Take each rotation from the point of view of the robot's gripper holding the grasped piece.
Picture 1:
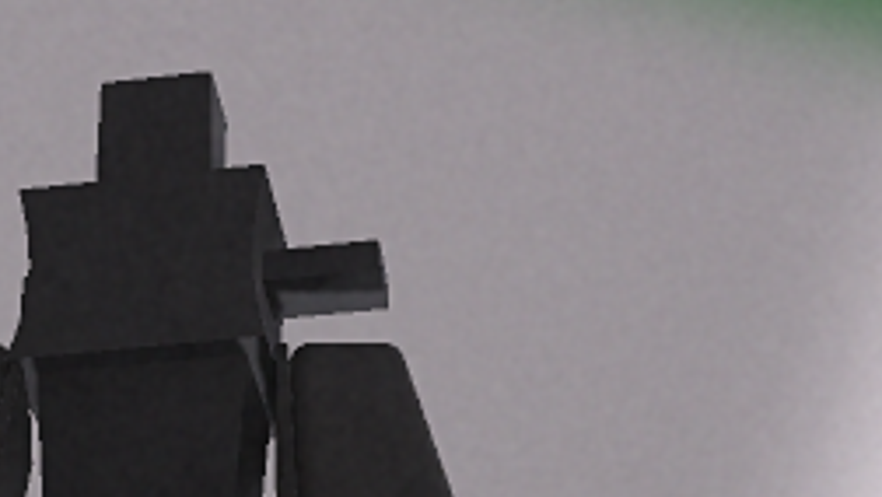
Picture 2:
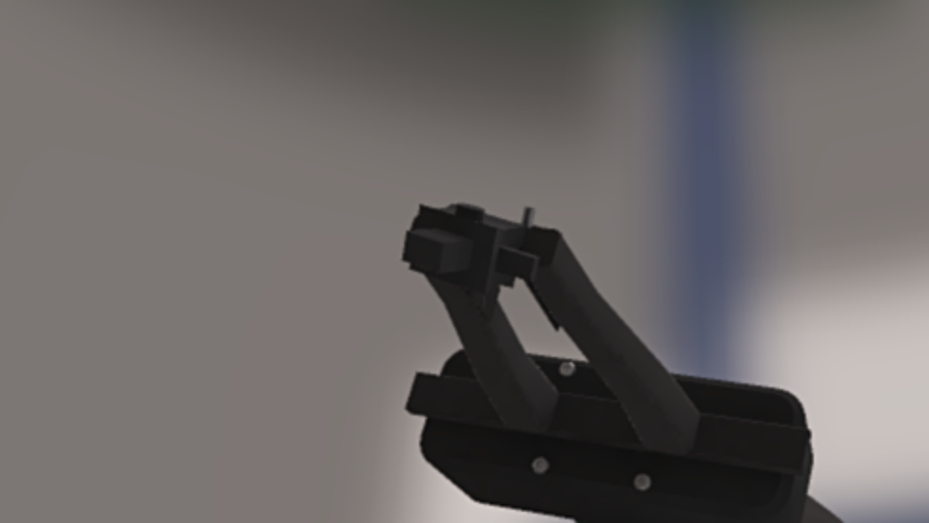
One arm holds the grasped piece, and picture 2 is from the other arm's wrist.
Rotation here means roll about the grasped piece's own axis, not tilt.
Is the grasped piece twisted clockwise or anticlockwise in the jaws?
anticlockwise
